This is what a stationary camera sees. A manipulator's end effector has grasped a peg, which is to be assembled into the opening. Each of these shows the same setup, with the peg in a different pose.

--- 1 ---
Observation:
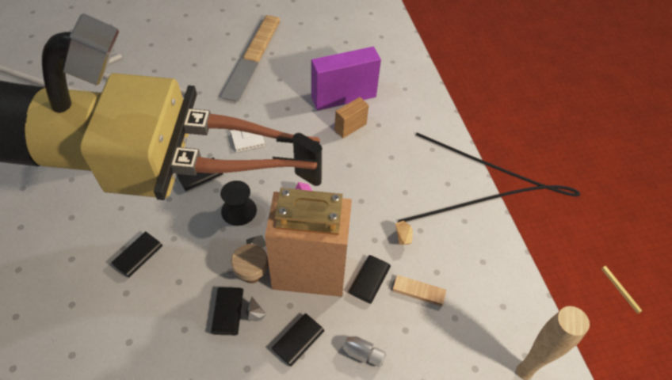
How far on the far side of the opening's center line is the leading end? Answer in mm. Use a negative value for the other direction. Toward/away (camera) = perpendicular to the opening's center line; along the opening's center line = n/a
13.2
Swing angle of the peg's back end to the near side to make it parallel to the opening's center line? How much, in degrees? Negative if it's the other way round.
-1.7
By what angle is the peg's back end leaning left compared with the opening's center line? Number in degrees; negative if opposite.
0.3
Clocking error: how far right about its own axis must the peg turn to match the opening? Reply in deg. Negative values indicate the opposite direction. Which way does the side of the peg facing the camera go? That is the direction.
30.2
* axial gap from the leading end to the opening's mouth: 20.4 mm

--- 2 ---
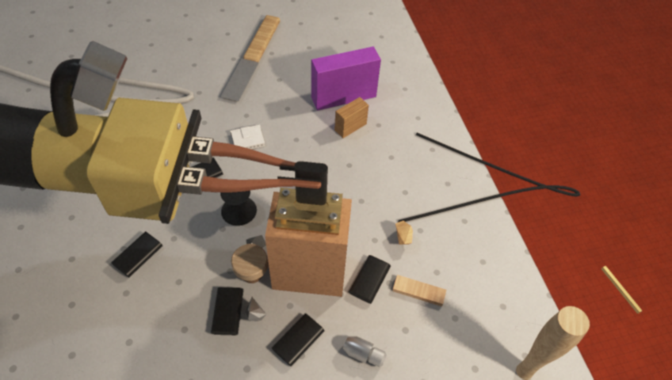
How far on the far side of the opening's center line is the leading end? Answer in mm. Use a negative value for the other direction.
0.0
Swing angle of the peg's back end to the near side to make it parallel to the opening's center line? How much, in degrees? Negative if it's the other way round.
0.0
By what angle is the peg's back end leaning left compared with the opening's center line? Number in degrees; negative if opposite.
0.0
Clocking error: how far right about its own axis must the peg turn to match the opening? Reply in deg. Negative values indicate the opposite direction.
0.0
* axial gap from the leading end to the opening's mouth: 7.2 mm

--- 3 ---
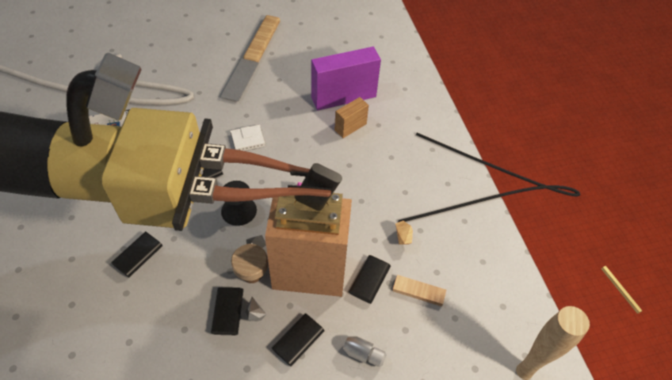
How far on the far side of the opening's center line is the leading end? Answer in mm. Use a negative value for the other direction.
0.2
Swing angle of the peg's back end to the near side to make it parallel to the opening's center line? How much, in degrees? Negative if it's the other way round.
-2.1
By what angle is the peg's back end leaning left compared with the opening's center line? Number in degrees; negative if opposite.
-18.6
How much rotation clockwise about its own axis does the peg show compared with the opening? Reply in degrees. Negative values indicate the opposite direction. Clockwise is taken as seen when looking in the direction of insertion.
11.4
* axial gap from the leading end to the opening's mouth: 4.0 mm
